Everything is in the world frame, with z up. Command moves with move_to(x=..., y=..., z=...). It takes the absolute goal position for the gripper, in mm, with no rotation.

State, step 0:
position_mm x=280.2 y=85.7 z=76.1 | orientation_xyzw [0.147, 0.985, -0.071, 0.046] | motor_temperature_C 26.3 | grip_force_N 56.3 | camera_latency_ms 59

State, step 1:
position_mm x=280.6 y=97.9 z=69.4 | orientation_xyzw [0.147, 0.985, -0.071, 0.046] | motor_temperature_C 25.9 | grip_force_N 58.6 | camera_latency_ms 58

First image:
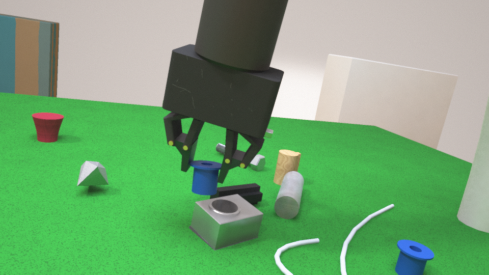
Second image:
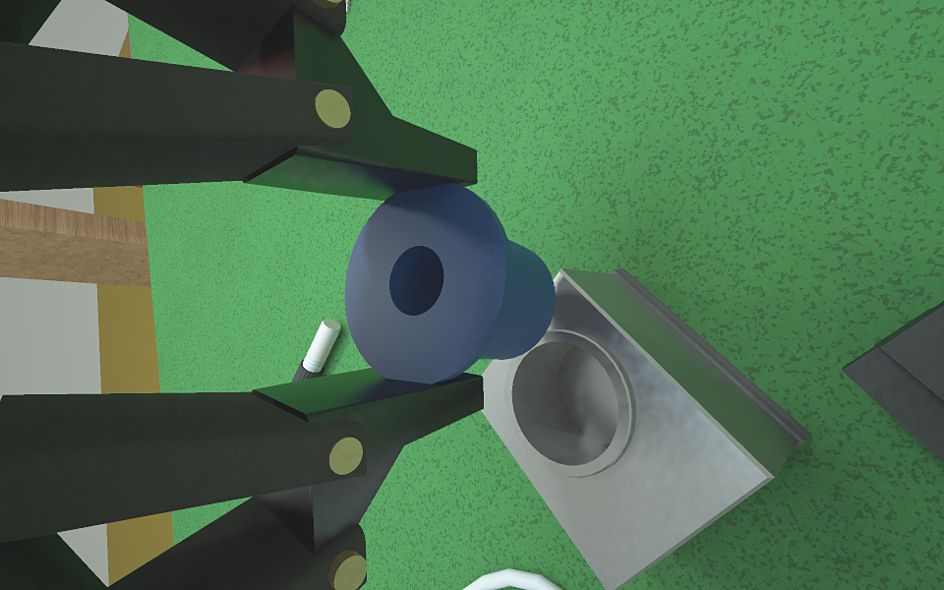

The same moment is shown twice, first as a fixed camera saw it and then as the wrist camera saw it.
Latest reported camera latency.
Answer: 58 ms
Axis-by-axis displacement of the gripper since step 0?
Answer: x=0.4 y=12.2 z=-6.7
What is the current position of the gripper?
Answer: x=280.6 y=97.9 z=69.4
